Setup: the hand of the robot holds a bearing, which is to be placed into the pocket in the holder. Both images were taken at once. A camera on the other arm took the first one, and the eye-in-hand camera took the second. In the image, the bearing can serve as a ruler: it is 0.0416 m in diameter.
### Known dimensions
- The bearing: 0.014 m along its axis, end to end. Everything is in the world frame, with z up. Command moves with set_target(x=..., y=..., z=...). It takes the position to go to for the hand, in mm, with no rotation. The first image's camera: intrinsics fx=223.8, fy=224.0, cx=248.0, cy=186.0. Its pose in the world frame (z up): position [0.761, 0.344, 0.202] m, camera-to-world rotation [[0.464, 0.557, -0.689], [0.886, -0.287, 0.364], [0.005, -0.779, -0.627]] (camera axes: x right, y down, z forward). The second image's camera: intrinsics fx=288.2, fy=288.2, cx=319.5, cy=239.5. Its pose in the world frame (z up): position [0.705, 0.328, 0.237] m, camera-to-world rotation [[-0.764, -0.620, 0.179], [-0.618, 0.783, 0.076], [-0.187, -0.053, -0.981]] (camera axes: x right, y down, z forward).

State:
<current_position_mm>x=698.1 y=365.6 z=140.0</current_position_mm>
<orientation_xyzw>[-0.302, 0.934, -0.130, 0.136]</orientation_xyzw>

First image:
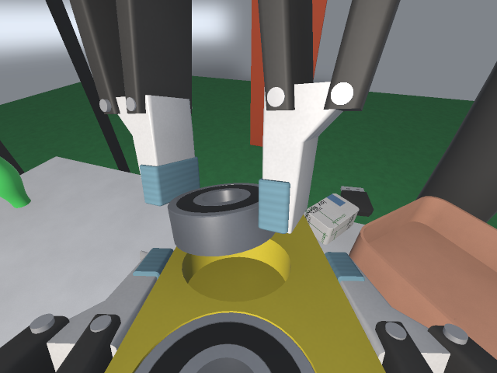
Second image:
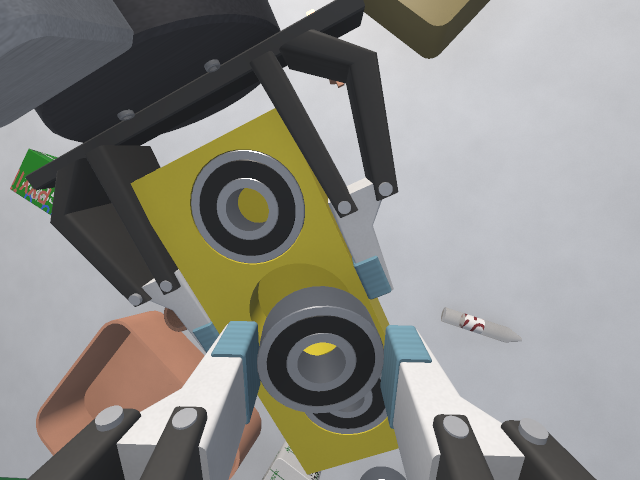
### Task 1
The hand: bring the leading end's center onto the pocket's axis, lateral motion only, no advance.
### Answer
set_target(x=706.2, y=366.8, z=142.4)
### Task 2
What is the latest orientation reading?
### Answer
[-0.302, 0.934, -0.130, 0.136]
